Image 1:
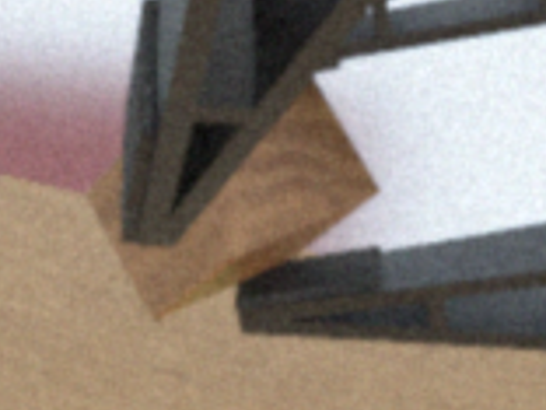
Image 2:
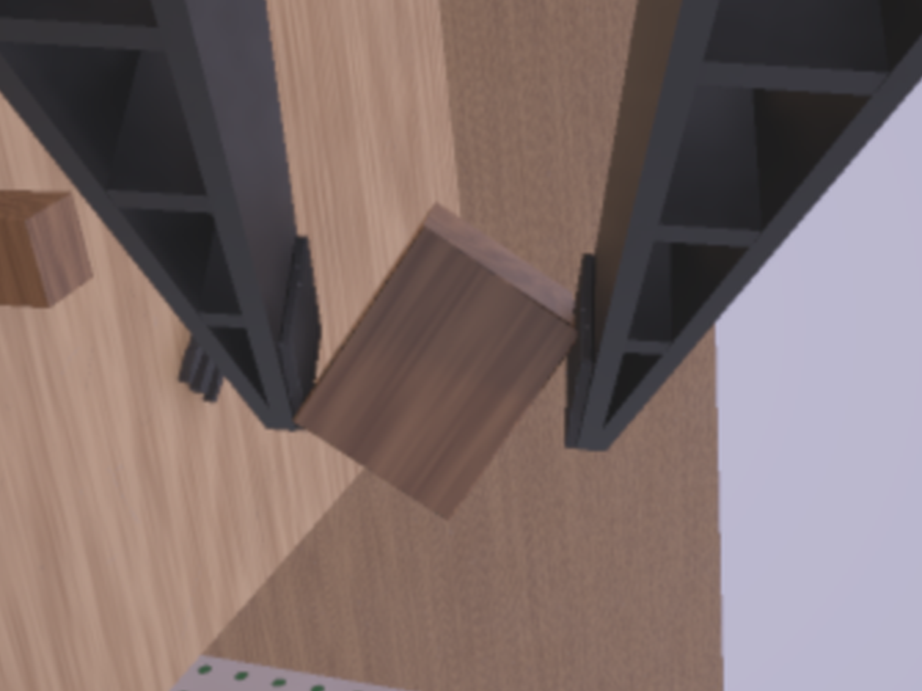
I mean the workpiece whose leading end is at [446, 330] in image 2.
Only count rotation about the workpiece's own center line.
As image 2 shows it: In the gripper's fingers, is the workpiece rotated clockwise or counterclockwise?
clockwise

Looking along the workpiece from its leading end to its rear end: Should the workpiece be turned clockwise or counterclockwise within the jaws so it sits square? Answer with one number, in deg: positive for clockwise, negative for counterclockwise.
31

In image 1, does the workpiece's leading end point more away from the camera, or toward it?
toward
